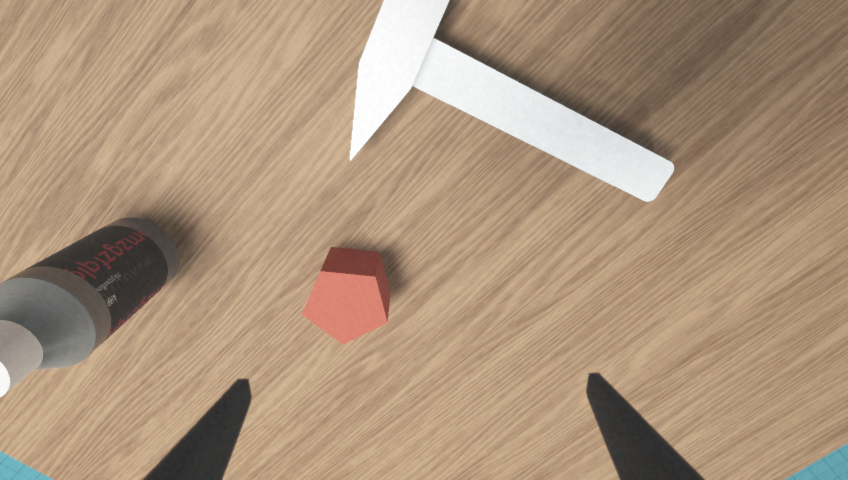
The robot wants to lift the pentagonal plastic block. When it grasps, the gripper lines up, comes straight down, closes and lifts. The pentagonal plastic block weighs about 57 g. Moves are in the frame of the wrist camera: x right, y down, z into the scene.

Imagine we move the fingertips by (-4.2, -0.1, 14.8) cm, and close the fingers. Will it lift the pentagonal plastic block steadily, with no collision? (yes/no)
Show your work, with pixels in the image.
Open fingertips: (275, 301) and (421, 299)
Their height above the table: 4.3 cm
Way in: clear.
Between the pads: nothing. They close 0.7 cm short of it.
Answer: no

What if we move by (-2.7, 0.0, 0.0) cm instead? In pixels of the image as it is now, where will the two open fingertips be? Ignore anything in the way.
(143, 387) and (481, 382)

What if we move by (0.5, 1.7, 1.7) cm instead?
(292, 427) and (584, 422)
